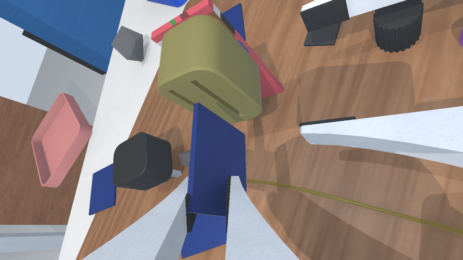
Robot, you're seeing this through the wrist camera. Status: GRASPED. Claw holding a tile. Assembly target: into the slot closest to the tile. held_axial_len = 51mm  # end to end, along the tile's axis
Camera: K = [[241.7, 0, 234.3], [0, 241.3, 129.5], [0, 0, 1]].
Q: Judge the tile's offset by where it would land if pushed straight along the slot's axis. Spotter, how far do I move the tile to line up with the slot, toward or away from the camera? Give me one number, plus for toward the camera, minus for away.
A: +2.5 mm
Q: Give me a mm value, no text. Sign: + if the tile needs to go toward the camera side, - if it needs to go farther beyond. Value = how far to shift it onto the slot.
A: 2.5
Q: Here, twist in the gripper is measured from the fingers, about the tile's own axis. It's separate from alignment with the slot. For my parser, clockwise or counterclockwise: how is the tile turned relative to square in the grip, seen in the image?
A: counterclockwise
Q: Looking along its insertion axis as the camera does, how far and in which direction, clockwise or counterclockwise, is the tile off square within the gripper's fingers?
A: It's 31° counterclockwise off square in the fingers.
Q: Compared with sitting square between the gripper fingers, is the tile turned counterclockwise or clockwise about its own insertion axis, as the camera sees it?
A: Counterclockwise
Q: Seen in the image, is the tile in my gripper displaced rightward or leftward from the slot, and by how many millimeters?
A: Rightward, 1.6 mm
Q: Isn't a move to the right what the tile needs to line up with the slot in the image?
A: No
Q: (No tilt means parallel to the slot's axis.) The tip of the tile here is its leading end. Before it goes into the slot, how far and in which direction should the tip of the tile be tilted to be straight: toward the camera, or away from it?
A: 2° toward the camera
